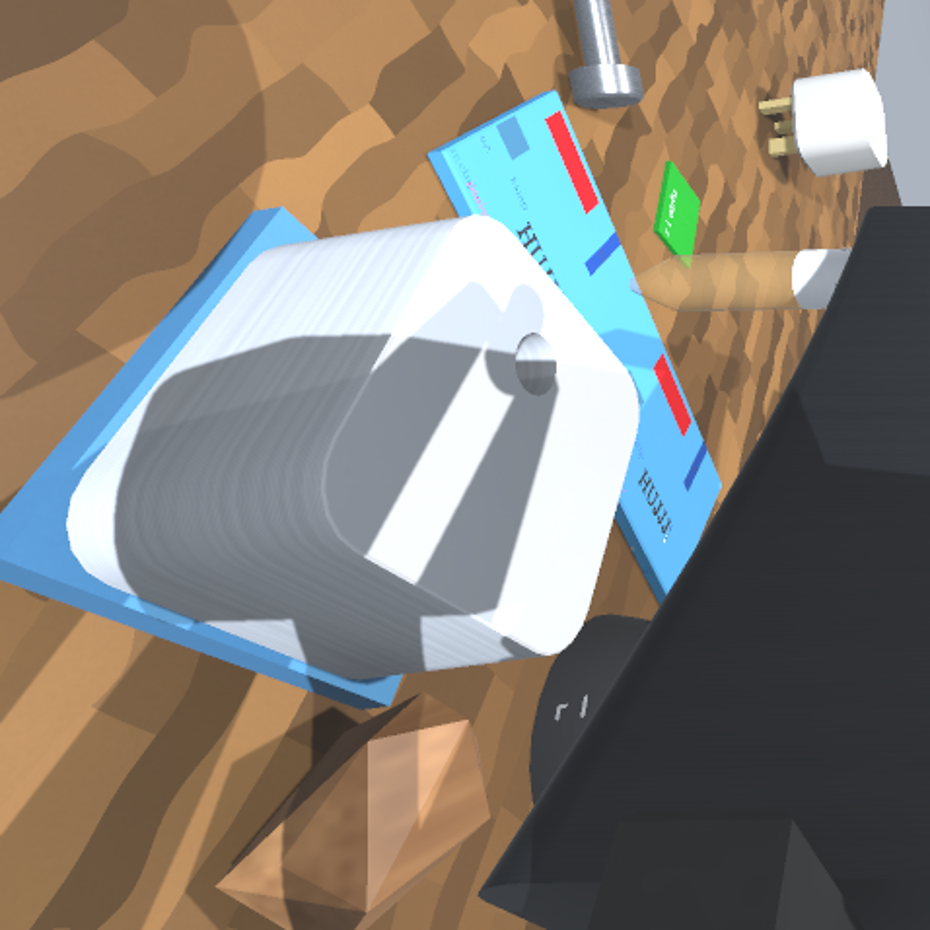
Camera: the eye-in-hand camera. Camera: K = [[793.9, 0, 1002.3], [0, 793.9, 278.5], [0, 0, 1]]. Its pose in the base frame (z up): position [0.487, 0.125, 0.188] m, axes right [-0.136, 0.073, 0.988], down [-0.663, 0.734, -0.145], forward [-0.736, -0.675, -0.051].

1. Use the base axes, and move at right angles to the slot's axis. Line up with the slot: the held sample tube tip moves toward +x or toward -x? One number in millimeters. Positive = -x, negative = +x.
+7.9

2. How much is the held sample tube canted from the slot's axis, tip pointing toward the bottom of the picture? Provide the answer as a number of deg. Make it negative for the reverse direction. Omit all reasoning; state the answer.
-6

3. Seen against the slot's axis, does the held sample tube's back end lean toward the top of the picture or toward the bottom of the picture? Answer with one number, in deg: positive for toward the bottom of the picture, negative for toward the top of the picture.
+6

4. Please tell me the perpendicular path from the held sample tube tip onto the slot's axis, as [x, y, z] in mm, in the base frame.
[-7.9, 8.1, 0.0]

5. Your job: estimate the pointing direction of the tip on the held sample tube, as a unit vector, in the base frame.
[-0.03, -0.19, -0.98]

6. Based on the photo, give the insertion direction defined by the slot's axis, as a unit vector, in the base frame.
[0.00, 0.00, -1.00]

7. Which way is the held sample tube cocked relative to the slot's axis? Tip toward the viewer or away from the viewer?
away

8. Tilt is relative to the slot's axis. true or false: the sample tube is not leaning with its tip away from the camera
false

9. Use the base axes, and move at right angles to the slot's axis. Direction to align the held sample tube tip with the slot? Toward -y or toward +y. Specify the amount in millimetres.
+y, 8.1 mm

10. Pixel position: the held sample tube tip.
[633, 284]

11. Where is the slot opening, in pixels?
[536, 364]

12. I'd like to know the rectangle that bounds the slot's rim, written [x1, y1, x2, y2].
[515, 332, 556, 395]

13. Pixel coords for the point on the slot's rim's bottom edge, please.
[541, 395]

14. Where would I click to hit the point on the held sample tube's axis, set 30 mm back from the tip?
[791, 280]

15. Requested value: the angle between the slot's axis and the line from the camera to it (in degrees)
56 degrees

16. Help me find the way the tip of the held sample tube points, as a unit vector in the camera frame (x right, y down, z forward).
[-0.98, 0.03, 0.20]

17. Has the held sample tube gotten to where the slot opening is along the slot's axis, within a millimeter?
no

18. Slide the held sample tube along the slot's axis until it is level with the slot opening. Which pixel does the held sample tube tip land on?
[525, 301]
